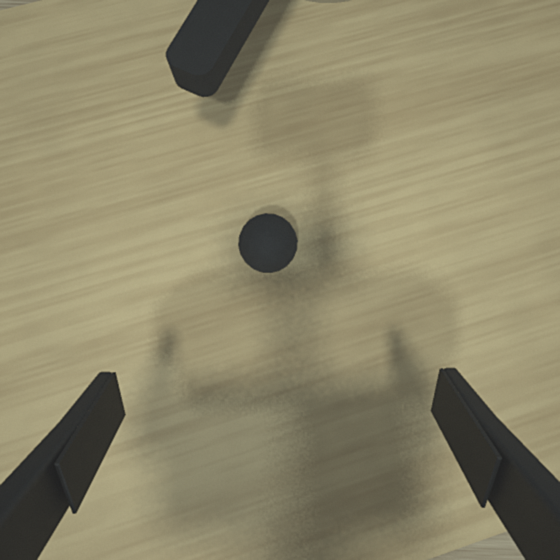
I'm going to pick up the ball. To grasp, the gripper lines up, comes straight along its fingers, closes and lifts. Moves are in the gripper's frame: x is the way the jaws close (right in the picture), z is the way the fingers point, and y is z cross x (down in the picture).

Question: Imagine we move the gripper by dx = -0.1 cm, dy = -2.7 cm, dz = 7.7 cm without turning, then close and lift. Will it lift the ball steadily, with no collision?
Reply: Yes

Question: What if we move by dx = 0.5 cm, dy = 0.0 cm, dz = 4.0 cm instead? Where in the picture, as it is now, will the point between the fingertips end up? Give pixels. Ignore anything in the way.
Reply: (289, 329)

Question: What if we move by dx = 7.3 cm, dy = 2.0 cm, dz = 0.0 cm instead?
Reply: (476, 432)

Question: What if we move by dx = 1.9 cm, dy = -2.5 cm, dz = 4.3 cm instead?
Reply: (322, 275)

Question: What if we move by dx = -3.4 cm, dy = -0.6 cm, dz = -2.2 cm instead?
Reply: (157, 431)

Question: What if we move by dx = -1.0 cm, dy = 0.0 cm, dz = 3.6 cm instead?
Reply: (255, 335)

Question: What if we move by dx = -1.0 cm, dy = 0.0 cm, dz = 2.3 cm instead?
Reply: (253, 353)
